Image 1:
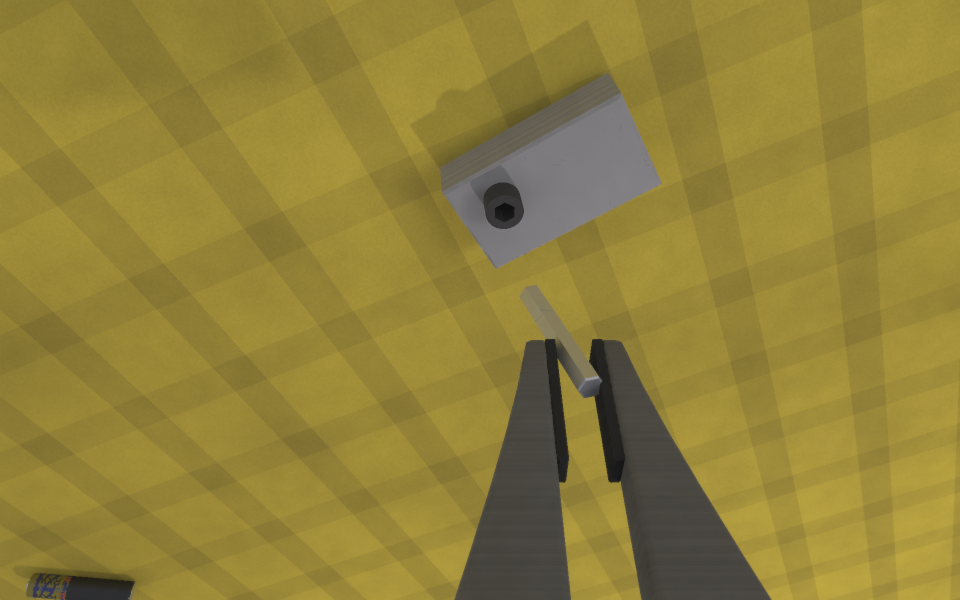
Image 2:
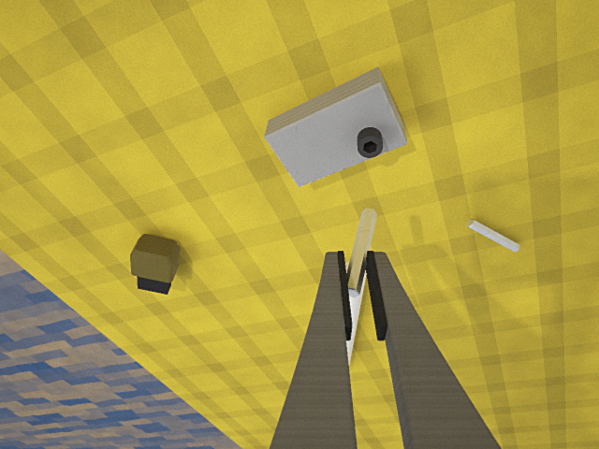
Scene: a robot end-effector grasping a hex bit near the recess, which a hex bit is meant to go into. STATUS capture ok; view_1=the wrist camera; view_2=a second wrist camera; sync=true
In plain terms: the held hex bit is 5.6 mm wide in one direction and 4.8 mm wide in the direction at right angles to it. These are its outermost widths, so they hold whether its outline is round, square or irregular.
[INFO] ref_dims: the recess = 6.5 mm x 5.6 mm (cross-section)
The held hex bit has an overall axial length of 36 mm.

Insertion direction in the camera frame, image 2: [0.09, -0.67, 0.73]
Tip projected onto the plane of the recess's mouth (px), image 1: (509,206)
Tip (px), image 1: (530,293)
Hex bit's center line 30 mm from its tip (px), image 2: (354,278)
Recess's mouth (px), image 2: (370,147)
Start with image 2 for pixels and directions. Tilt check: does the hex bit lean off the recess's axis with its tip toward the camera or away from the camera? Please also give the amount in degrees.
Toward, 4 deg
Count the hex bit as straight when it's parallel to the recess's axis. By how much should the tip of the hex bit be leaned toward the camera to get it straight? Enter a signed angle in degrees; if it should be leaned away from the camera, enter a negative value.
-4°
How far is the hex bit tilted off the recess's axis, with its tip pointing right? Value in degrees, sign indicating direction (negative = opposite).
+12
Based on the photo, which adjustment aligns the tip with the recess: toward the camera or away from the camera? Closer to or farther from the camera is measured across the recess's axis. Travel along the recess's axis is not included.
Toward
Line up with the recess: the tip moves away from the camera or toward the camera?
Toward
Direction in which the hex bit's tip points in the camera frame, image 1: [-0.27, -0.50, 0.82]
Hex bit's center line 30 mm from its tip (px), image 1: (579,370)
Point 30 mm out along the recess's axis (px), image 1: (518,273)
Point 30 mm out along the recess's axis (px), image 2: (373,189)
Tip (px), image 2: (369,212)
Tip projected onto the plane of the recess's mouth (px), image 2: (366,151)
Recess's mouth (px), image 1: (504,212)
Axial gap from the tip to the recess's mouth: 41 mm
